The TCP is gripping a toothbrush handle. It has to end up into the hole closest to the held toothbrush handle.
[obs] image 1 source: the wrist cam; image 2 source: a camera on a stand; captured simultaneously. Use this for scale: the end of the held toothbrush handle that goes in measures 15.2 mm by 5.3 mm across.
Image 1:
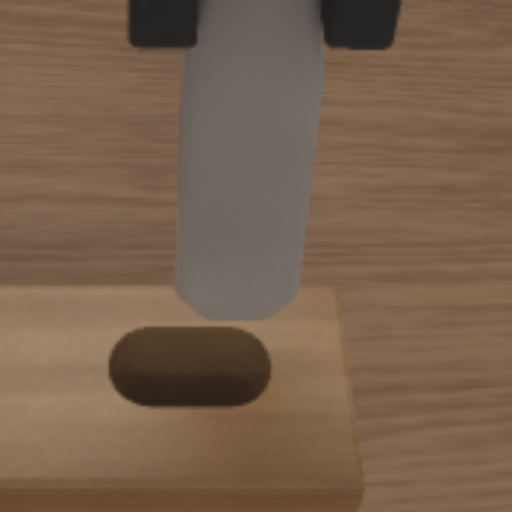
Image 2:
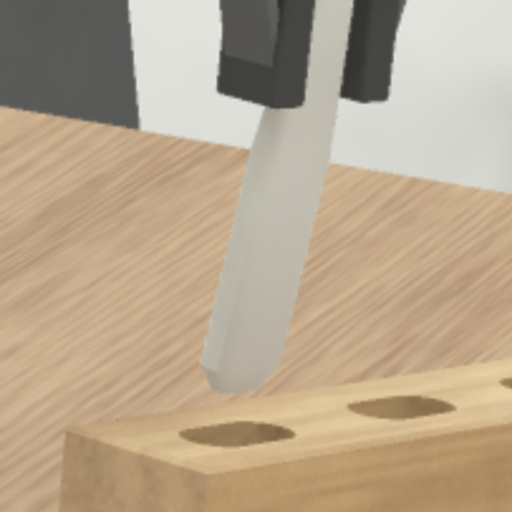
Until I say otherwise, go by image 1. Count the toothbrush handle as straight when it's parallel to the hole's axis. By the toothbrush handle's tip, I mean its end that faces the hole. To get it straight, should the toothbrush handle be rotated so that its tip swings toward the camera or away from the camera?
Away from the camera
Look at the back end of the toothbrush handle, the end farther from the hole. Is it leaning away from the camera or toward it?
Away
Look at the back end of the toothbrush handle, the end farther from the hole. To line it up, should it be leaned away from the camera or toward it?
Toward it
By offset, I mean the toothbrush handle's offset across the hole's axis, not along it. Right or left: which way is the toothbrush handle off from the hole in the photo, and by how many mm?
Right, 5 mm
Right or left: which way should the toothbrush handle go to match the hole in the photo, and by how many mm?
Left, 5 mm
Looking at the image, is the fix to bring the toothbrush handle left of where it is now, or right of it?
The fix is to bring it left.
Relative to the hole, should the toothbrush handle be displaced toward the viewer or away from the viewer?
Toward the viewer
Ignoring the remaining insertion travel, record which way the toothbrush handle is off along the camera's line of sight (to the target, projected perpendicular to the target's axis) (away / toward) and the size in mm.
Away, 4 mm
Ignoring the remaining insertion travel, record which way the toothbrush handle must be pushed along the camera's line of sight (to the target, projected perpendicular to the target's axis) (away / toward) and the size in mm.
Toward, 4 mm
